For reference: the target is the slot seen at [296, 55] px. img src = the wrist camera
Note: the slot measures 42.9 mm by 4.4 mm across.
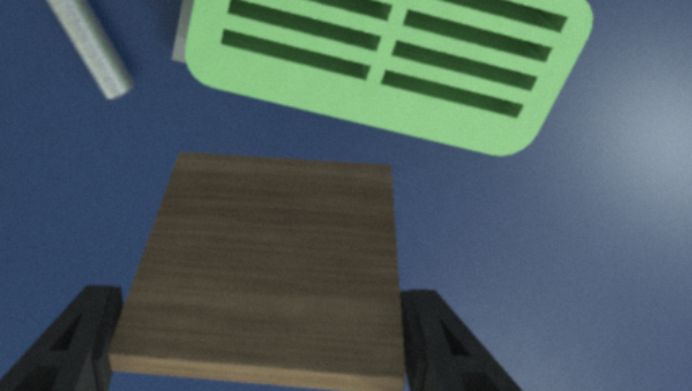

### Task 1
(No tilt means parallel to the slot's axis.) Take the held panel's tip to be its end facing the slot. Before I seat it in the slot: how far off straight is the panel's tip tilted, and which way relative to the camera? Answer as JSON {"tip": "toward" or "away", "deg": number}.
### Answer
{"tip": "toward", "deg": 5}

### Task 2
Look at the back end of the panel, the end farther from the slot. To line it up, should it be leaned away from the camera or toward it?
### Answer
Toward it

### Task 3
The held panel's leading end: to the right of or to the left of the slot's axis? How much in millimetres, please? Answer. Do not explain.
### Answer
Left, 4.6 mm

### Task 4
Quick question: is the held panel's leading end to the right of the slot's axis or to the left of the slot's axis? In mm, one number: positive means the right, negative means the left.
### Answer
-4.6

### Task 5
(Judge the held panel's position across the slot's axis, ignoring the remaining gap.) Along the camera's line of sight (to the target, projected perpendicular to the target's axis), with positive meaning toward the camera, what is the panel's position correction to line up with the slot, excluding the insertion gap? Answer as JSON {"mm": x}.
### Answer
{"mm": -1.4}

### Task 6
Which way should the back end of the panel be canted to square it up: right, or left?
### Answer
It should be canted right.

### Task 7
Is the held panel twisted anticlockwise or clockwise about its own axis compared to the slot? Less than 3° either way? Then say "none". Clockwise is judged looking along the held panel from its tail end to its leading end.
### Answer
Anticlockwise

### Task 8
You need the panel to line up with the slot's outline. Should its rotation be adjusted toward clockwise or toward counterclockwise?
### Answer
It should be adjusted toward clockwise.

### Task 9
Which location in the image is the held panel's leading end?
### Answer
[283, 166]

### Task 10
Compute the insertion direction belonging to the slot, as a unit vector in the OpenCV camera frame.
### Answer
[0.01, -0.57, 0.82]

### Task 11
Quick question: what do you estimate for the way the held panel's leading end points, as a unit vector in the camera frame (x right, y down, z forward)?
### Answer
[0.11, -0.64, 0.76]

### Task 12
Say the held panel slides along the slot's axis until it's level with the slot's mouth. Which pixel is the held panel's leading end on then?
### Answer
[279, 51]

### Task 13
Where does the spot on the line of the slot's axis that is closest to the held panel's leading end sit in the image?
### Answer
[307, 170]
